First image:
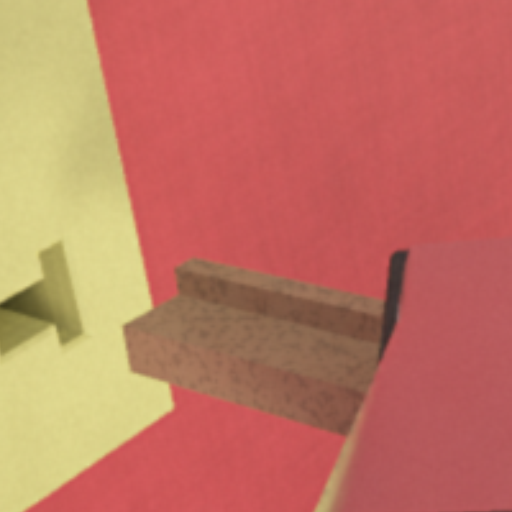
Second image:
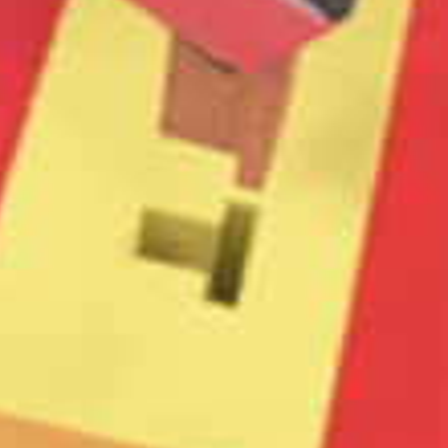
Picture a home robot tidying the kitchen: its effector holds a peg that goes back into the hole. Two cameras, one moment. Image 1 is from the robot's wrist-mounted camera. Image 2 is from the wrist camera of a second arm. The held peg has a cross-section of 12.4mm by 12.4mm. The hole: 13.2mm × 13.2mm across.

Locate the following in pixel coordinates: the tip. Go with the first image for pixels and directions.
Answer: (160, 326)

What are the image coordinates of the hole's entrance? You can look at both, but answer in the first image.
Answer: (37, 310)

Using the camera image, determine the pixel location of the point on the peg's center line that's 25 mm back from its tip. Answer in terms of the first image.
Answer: (332, 372)

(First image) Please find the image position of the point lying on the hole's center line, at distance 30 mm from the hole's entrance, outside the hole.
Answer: (215, 363)

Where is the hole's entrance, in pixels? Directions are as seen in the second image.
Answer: (192, 240)

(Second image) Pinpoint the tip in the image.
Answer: (220, 131)

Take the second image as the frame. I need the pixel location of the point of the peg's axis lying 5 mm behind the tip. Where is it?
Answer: (224, 106)

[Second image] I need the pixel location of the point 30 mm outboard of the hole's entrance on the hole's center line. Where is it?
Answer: (211, 97)

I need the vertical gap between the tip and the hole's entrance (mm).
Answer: 21 mm

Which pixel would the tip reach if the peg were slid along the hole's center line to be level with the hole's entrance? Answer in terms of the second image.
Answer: (207, 228)

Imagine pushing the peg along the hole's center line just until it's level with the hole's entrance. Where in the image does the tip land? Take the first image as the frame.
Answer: (41, 292)

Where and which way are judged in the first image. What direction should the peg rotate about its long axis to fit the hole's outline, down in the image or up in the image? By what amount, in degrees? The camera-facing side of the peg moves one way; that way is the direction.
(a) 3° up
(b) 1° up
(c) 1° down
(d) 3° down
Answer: d

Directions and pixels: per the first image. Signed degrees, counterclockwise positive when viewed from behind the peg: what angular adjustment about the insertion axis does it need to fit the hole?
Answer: +3

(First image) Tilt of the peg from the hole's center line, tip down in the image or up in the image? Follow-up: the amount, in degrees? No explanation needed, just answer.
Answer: Down, 1°

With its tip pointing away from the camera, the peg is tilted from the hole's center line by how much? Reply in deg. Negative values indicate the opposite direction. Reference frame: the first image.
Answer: 0

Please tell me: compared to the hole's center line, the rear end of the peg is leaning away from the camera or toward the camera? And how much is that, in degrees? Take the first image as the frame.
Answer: 0°
